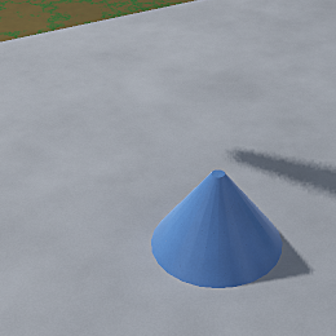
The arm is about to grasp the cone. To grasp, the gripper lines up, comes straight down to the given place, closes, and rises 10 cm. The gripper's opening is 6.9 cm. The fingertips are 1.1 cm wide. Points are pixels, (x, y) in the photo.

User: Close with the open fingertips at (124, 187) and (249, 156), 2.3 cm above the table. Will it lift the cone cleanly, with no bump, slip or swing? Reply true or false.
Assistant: false
